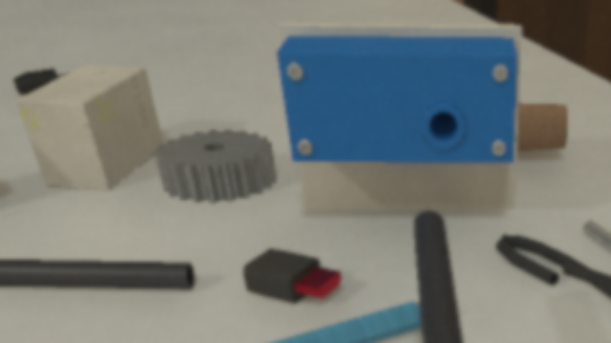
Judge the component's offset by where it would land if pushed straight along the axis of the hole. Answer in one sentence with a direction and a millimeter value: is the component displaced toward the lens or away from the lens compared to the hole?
It is displaced 3.8 mm away from the lens.
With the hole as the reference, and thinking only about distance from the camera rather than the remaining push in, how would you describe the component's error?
Further from the camera than the target
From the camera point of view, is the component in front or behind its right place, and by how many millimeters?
Behind, 3.8 mm
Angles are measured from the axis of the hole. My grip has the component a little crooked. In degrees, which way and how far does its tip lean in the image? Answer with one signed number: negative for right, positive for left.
4°
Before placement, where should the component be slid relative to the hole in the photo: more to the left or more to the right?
It should be slid more to the right.
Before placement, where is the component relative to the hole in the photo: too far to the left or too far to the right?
It's too far to the left.
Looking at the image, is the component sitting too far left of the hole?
Yes
